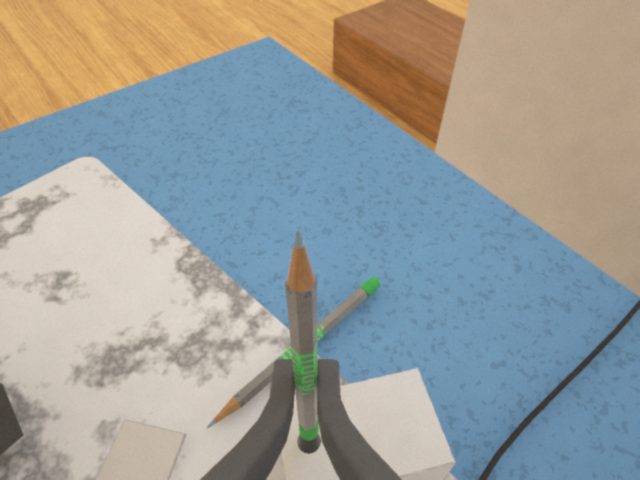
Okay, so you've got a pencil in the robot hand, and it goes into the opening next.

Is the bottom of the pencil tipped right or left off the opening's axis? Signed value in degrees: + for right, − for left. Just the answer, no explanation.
0.0

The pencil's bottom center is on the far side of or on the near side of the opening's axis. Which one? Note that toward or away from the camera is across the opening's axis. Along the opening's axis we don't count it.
far side
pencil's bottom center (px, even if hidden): [308, 431]
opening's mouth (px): [309, 441]
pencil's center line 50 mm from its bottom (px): [305, 373]
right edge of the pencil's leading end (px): [315, 430]
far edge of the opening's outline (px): [308, 429]
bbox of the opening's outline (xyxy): [297, 429, 320, 453]
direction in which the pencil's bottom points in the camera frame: [0.00, 0.64, 0.76]
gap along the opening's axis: 5 mm
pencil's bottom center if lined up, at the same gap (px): [308, 436]
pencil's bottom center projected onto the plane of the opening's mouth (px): [309, 435]
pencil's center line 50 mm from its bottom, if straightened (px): [305, 373]
